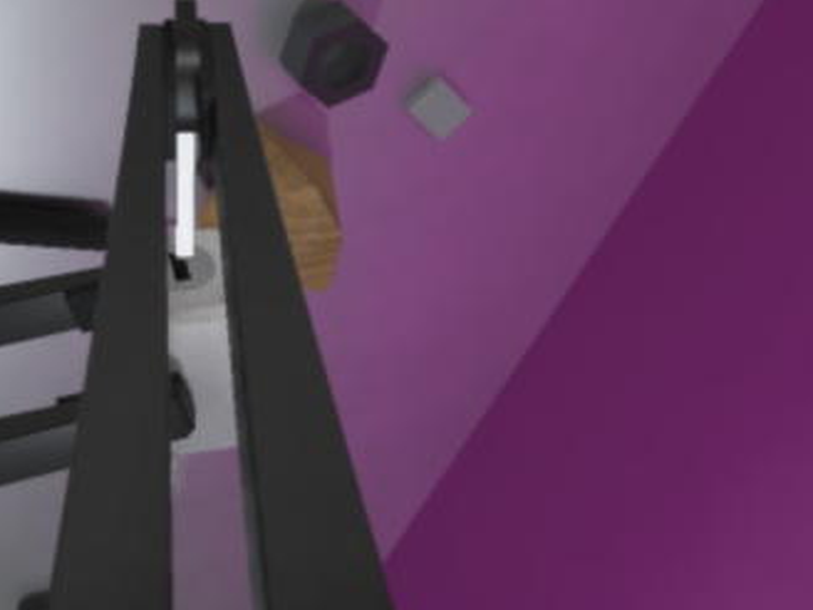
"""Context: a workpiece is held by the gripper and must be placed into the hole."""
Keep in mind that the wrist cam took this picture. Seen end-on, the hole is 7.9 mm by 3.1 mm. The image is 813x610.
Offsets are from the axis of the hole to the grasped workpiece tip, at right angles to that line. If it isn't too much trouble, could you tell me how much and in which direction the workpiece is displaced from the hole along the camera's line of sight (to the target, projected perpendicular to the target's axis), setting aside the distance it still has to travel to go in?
4.2 mm toward the camera

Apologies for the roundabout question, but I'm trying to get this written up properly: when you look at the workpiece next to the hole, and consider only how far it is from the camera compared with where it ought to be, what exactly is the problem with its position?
It's too close to the camera

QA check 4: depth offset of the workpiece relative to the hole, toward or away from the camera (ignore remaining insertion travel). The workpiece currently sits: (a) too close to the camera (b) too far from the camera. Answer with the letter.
a

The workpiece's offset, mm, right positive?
0.8 mm

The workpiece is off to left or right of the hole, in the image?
Right

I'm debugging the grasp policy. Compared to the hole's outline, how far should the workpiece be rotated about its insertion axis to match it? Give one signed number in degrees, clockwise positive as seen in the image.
-9°

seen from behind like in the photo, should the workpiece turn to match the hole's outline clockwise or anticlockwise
anticlockwise

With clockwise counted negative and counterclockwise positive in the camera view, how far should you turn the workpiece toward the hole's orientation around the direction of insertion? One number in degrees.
+9°
